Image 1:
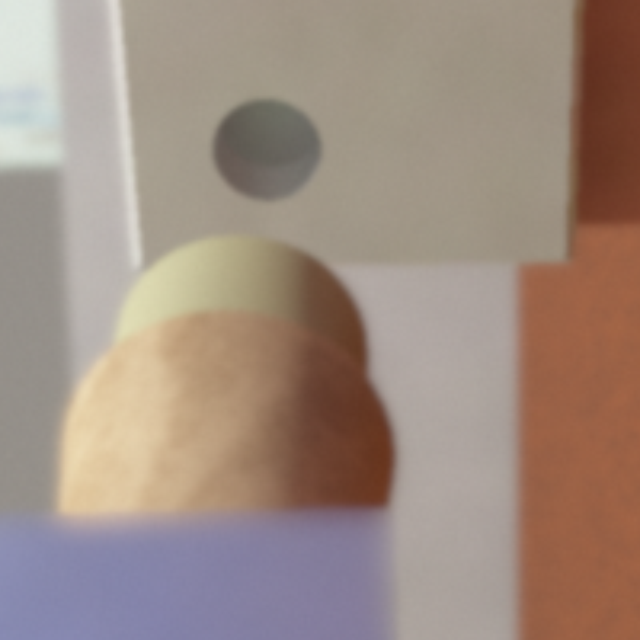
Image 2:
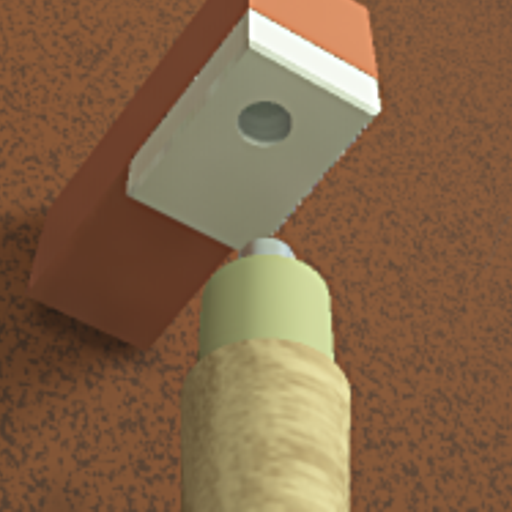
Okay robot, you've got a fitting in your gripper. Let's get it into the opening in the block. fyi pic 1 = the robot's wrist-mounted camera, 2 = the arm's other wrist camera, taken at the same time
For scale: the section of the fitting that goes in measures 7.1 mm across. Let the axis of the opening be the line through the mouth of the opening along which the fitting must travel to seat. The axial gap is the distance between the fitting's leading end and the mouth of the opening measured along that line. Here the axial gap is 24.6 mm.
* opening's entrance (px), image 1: [267, 150]
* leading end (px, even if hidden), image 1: [248, 299]
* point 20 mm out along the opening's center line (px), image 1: [253, 270]
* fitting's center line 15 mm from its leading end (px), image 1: [235, 420]
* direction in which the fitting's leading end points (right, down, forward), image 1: [0.00, -0.51, 0.86]
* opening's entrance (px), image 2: [264, 124]
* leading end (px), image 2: [265, 258]
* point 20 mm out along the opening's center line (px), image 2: [264, 229]
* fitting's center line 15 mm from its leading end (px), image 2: [265, 367]
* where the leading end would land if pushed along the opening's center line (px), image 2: [266, 124]
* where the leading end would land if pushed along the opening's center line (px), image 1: [266, 147]
